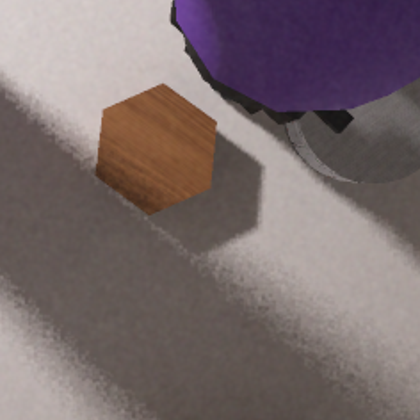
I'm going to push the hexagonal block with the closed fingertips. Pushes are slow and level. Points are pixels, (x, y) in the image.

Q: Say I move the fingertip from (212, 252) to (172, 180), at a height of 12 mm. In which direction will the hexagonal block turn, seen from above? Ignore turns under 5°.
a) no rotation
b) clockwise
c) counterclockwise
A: a
